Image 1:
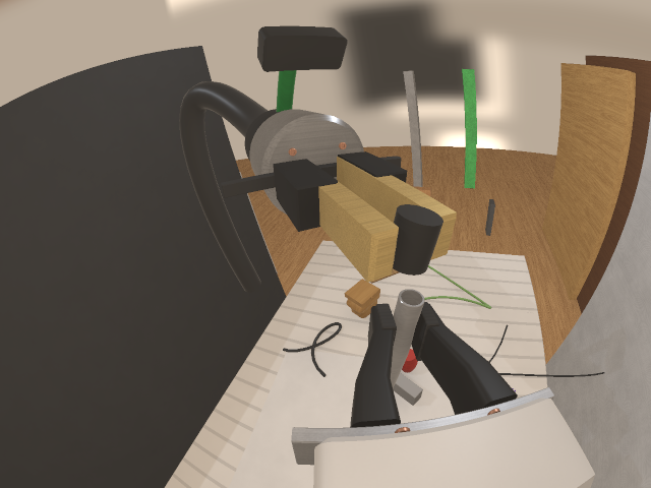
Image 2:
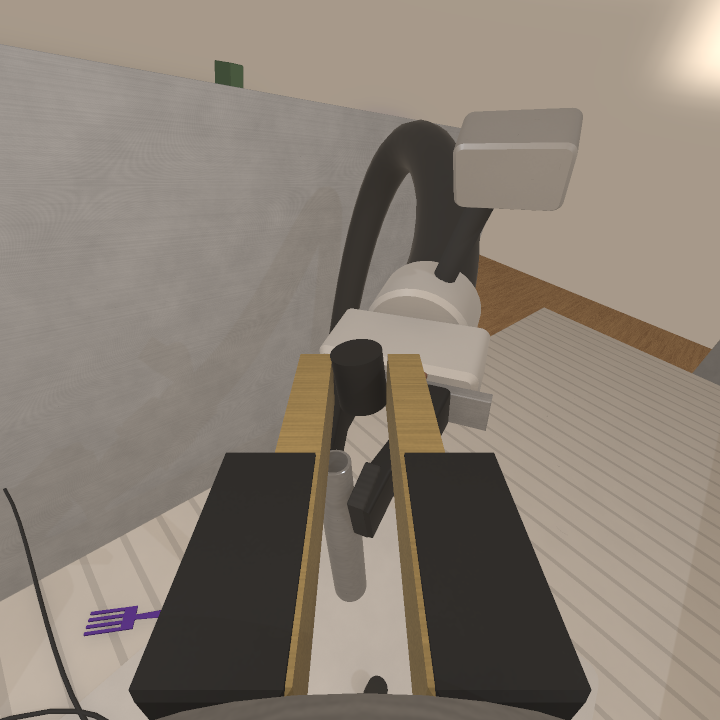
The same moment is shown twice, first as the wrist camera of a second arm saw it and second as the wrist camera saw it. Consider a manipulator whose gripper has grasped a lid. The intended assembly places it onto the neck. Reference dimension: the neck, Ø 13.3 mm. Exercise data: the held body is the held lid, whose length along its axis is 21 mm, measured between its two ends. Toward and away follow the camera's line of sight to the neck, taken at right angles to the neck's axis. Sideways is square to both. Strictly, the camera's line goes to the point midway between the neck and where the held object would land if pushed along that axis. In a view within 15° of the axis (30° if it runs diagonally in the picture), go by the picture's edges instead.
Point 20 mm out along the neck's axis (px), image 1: [421, 264]
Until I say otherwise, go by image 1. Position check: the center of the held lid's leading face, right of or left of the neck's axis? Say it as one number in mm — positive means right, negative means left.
-6.3
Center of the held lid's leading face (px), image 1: [406, 262]
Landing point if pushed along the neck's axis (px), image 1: [394, 310]
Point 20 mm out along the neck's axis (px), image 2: [329, 423]
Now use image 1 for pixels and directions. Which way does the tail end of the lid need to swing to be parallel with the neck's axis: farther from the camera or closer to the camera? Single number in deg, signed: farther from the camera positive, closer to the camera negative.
-2
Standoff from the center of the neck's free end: 26.9 mm
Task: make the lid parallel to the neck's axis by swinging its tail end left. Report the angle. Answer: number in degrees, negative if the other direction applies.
4
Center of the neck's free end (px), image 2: [334, 461]
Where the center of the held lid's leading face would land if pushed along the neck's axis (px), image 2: [367, 453]
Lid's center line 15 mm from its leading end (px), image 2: [358, 365]
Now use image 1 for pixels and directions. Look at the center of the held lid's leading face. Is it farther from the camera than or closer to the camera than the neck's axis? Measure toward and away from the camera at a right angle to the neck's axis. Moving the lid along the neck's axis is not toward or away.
Closer
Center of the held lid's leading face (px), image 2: [363, 400]
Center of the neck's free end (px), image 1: [411, 297]
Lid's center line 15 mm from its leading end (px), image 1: [416, 228]
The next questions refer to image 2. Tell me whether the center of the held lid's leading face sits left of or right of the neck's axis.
Right
